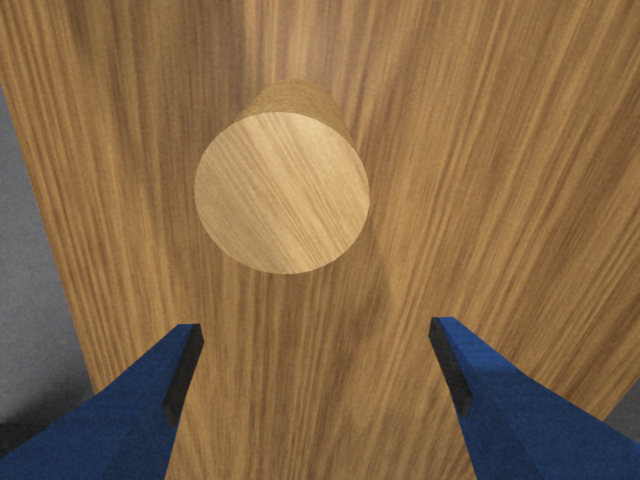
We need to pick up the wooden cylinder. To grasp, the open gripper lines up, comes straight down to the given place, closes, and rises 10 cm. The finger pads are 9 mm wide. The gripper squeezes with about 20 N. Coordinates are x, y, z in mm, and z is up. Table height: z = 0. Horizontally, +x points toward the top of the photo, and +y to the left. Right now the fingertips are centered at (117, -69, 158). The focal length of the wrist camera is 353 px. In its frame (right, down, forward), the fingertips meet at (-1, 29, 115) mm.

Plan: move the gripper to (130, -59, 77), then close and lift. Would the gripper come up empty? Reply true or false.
false

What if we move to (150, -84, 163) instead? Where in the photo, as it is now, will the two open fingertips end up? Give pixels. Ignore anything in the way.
(232, 254) and (507, 247)

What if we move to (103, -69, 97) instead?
(240, 264) and (388, 261)
